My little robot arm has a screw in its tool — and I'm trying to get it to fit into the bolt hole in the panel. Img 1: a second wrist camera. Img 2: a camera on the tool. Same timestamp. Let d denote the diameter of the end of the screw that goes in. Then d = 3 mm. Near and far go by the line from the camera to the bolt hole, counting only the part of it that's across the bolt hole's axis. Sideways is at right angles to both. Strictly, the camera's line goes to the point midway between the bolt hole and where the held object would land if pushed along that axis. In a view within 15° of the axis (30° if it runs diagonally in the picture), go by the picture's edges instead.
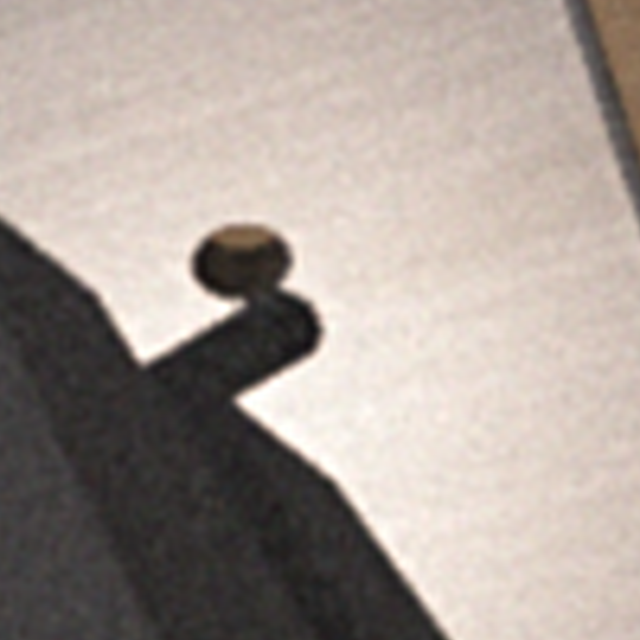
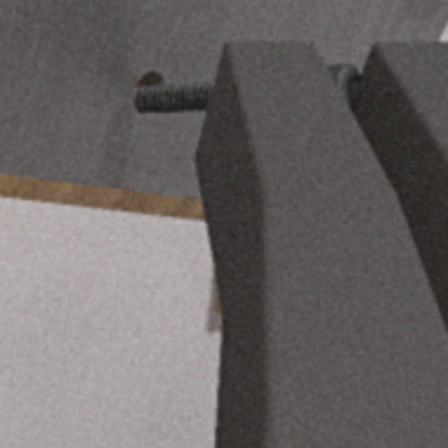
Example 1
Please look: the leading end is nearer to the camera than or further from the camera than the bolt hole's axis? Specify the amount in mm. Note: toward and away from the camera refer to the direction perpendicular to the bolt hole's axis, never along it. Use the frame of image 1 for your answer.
further, 1 mm
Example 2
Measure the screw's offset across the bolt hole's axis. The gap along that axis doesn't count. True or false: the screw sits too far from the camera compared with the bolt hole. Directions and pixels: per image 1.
True
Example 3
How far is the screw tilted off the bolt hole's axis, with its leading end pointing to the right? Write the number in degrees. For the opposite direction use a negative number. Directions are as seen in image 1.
31
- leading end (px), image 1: (289, 324)
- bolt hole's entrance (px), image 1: (241, 263)
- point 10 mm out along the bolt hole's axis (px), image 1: (231, 410)
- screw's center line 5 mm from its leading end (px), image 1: (208, 371)
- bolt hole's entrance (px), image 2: (149, 86)
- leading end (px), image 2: (140, 100)
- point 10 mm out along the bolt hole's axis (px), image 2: (201, 122)
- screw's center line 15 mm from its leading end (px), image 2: (272, 93)
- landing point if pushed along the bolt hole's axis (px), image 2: (131, 93)
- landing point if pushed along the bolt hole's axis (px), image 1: (290, 295)
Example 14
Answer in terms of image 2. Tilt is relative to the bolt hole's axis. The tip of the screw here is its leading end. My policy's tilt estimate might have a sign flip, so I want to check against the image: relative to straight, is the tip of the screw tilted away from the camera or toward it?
The tip is tilted toward the camera.
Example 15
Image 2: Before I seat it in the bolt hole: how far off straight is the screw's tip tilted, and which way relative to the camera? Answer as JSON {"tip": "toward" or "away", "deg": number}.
{"tip": "toward", "deg": 8}
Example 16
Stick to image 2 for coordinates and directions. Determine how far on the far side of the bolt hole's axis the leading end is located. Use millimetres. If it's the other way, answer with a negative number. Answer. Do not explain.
-1
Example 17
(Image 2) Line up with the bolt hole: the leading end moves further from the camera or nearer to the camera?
further
